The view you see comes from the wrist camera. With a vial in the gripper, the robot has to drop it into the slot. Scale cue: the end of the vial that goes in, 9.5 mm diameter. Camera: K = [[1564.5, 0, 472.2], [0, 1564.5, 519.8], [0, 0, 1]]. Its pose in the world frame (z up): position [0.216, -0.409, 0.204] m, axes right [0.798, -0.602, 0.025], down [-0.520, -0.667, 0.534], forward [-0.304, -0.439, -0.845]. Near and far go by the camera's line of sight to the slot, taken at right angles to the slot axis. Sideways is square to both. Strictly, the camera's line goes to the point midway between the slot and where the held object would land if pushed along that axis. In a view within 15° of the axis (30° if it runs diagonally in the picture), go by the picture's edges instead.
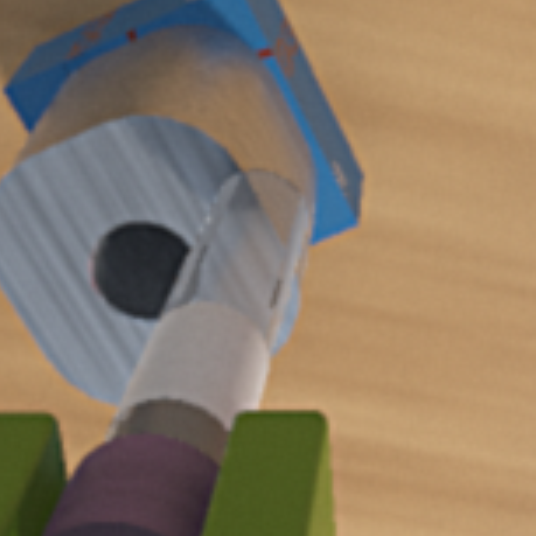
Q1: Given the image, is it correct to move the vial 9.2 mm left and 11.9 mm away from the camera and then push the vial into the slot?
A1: No. Swing the vial's rear end 2 deg right, pivoting on its tip. Then make that move, and guide it straight in.
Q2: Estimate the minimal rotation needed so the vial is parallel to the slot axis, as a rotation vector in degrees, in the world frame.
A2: [3, 0, 0]
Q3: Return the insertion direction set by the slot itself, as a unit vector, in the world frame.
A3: [0.00, 0.00, -1.00]
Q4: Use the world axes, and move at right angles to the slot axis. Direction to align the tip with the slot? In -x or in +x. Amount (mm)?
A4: -x, 15.0 mm
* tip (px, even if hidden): (261, 213)
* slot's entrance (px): (145, 273)
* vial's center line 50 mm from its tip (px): (176, 444)
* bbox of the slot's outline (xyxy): [92, 223, 198, 321]
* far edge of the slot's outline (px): (131, 318)
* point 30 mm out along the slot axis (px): (93, 410)
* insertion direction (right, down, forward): [-0.03, -0.53, 0.85]
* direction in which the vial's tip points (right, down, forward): [0.00, -0.50, 0.87]
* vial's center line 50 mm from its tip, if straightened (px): (199, 468)
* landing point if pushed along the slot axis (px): (264, 200)
